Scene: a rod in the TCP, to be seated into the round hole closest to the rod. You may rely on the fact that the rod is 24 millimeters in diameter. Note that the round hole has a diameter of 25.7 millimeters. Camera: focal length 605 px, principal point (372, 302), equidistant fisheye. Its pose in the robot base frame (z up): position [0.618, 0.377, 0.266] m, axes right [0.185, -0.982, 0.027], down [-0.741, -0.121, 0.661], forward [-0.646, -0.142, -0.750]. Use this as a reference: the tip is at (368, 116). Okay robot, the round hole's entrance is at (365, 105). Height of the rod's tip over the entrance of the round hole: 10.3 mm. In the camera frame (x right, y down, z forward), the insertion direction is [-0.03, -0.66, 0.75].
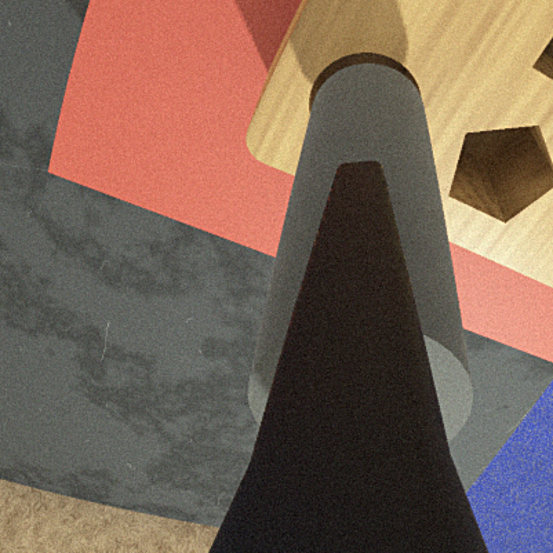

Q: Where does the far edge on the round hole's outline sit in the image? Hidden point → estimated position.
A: (367, 154)
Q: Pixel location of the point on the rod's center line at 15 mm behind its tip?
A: (367, 146)
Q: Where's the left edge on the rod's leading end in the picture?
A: (311, 119)
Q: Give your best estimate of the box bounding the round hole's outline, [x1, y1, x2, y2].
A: [308, 52, 421, 154]
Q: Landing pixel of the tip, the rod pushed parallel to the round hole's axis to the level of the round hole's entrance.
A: (367, 98)
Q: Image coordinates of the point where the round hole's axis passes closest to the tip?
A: (366, 124)
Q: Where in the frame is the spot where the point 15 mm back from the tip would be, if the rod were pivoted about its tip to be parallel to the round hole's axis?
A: (369, 148)
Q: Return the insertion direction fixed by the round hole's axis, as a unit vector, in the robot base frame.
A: [0.00, 0.00, -1.00]
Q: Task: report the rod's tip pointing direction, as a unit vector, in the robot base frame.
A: [-0.02, -0.04, -1.00]
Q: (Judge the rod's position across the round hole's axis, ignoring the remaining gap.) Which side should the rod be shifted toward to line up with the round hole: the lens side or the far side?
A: the far side
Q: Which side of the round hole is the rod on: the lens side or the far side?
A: the lens side
